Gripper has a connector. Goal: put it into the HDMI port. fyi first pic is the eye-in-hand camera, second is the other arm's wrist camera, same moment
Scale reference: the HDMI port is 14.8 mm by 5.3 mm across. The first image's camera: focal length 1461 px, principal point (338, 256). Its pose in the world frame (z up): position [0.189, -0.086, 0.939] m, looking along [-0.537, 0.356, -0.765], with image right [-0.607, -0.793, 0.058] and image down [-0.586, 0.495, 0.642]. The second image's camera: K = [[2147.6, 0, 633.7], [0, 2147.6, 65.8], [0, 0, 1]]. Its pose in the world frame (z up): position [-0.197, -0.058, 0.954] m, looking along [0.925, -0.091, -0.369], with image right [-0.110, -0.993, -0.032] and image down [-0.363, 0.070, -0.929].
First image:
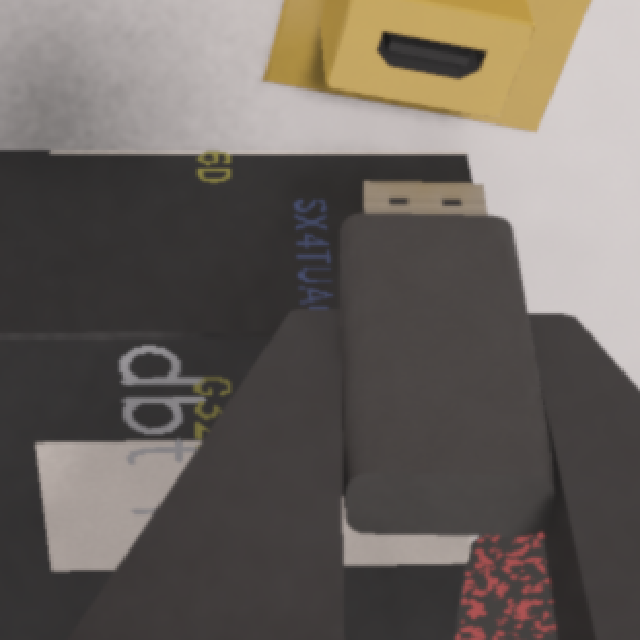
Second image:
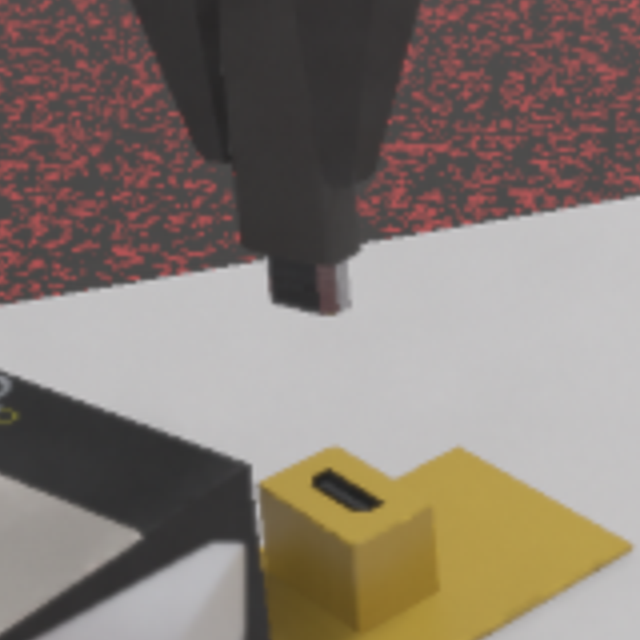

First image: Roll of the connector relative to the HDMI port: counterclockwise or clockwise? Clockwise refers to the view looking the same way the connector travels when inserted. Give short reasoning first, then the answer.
Across its tip, its midline runs from (363, 196) to (481, 198)
Matched to the HDMI port, that would run from (365, 185) to (478, 209)
So it's rolled about 13° counterclockwise
=> counterclockwise
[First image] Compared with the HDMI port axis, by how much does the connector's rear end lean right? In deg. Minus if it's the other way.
-2
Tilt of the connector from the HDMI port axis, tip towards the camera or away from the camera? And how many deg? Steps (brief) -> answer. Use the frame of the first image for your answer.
If it were straight, the connector would be seen about 38° from end-on
It's seen about 34° from end-on
Its rear end leans 38 - 34 = 4° towards the camera, so its tip points away from the camera
=> away, 4 deg
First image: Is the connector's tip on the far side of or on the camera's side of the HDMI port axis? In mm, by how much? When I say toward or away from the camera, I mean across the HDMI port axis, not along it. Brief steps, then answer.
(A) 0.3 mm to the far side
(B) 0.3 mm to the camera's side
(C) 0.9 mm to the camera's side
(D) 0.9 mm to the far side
The first image: tip at (422, 197), HDMI port at (429, 57)
The second image: tip at (306, 305), HDMI port at (344, 492)
Let g be the gap along the axis, d the offset away from the first image's camera, and s the offset to the right in the first image
s ≈ -4.1 mm
In the first image it looks 16.0 mm out along the axis: 0.54 g + 0.84 d + 0.02 s = 16.0
In the second image it looks 28.1 mm out along the axis: 0.85 g - 0.46 d - 0.27 s = 28.1
Solving: g = 31.2 mm, d = -0.9 mm
=> C
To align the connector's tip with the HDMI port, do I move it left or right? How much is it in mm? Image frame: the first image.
right, 4.1 mm
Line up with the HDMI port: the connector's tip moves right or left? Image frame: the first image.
right
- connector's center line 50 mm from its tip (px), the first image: (448, 501)
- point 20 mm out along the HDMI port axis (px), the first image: (446, 143)
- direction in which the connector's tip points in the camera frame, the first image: [0.00, -0.59, 0.81]
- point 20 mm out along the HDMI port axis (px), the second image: (333, 378)
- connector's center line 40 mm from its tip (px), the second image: (282, 50)
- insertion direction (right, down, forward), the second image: [0.03, 0.93, 0.37]
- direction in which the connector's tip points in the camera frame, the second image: [0.04, 0.96, 0.28]
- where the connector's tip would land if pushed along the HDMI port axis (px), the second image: (323, 483)
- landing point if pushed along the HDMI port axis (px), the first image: (398, 56)
